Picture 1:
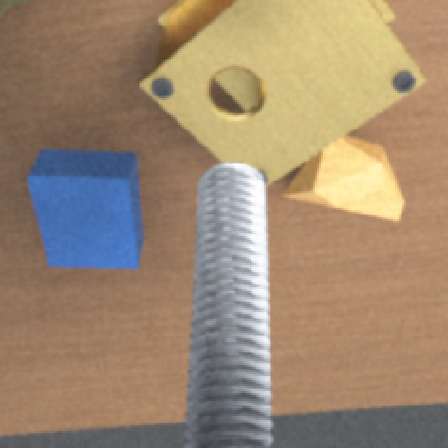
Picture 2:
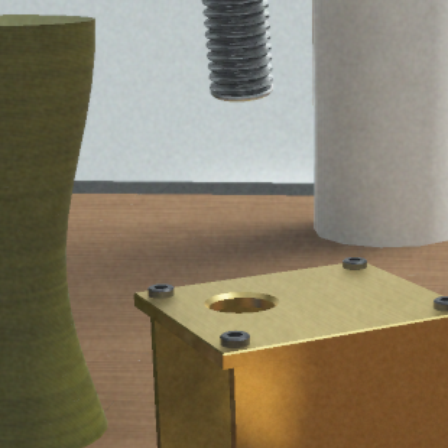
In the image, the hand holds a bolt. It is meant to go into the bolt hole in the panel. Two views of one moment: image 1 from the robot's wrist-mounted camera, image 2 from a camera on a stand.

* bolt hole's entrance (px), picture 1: (235,94)
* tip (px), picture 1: (232,183)
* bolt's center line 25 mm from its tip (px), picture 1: (230,272)
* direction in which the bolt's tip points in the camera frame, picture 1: [-0.01, -0.78, 0.62]
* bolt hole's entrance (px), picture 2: (241,302)
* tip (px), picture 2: (242,92)
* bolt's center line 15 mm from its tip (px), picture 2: (237,30)
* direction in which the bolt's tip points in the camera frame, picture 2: [0.04, 0.86, 0.50]
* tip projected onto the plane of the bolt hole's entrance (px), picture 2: (247,297)
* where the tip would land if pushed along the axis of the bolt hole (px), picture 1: (235,80)

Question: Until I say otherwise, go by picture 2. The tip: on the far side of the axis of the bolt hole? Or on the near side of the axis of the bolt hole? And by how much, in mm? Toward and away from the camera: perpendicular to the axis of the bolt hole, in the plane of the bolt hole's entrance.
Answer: 5 mm to the far side

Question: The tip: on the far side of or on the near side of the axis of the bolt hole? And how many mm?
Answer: 5 mm to the far side

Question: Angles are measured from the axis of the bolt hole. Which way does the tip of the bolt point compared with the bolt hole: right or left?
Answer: Right

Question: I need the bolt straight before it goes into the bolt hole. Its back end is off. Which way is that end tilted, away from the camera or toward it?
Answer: Toward the camera.

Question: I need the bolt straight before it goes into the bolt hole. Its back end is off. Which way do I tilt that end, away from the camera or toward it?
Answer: Away from the camera.

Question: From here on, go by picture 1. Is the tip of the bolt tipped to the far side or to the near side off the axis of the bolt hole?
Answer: near side

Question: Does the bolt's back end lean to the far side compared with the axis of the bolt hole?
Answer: yes
